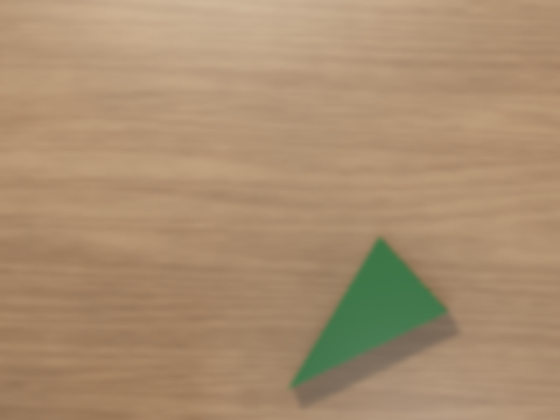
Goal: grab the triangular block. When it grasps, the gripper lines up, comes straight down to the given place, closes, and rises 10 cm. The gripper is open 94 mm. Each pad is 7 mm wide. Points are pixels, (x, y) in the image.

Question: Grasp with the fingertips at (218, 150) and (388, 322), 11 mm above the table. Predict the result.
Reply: A finger hits the triangular block on the way in.
